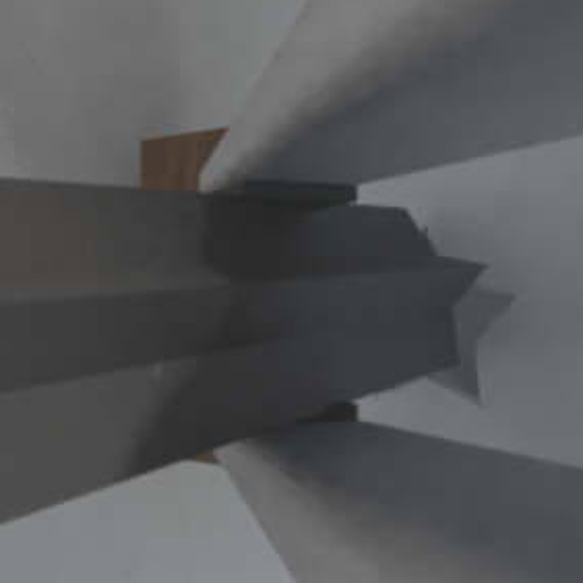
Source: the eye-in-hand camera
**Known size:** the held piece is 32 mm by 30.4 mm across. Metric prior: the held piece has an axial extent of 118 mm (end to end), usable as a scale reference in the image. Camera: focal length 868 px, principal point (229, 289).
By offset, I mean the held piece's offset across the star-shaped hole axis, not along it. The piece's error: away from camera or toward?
Away from the camera.

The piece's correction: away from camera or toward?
Toward the camera.

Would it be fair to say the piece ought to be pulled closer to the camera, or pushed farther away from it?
pulled

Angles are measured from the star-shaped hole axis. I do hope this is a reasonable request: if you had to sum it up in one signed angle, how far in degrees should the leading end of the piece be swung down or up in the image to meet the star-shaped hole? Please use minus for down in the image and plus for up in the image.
-2.7°

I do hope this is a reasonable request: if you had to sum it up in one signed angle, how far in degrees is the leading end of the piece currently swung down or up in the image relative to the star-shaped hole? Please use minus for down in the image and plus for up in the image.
+2.7°

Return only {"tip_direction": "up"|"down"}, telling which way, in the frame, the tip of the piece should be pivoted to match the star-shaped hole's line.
{"tip_direction": "down"}

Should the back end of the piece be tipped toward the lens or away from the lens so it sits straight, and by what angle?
Away from the lens, 2.2°

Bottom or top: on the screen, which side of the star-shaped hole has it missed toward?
top

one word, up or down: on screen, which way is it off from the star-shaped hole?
up
